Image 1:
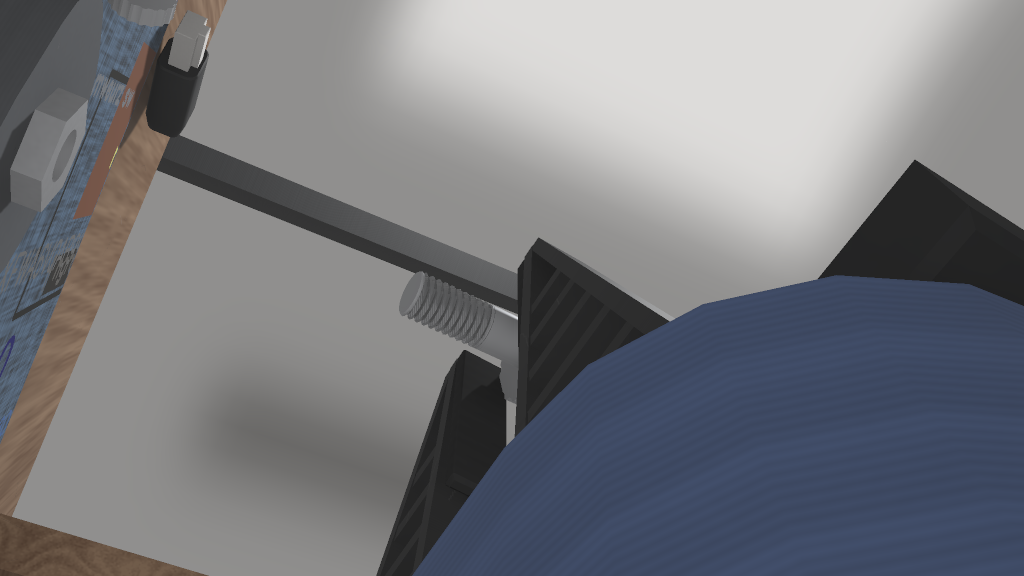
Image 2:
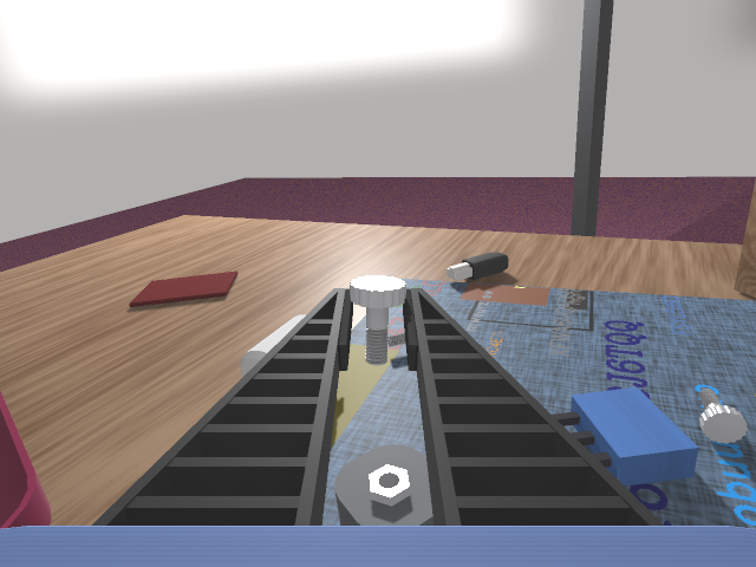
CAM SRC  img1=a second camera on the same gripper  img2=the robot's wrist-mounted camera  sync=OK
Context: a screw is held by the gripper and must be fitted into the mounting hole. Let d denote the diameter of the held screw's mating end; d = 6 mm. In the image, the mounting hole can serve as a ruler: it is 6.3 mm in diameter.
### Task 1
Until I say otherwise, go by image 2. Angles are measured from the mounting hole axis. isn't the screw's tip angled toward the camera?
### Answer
yes

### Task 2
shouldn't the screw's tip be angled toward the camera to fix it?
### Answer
no

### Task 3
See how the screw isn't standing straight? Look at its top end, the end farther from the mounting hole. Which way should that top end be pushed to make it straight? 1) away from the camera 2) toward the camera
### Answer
2

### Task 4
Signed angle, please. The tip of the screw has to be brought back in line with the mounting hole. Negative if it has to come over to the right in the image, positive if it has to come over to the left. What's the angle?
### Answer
-7°

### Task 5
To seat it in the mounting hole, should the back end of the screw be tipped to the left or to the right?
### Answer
left
